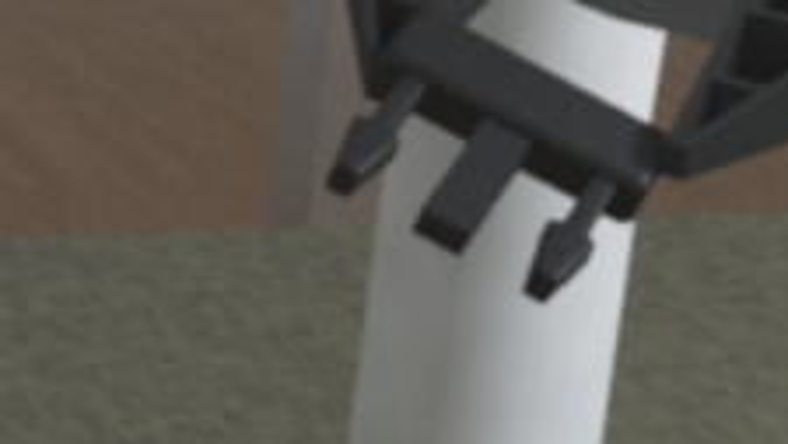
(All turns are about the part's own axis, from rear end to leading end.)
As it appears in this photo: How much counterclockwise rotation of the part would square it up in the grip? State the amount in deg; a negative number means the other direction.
15.5
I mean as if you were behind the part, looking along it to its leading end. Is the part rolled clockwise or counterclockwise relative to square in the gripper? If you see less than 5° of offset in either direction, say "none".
Counterclockwise
